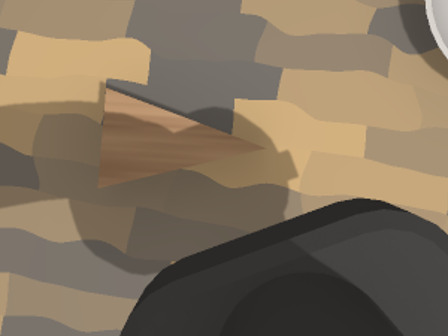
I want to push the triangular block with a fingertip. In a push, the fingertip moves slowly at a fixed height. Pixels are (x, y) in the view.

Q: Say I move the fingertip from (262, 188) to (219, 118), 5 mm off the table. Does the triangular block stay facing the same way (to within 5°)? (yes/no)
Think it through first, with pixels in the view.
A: In the view, it goes mostly up.
The center of mass is at (160, 141).
The push's line passes right of the center of mass.
Pushing up, right of the center of mass, turns it counterclockwise.
Answer: no
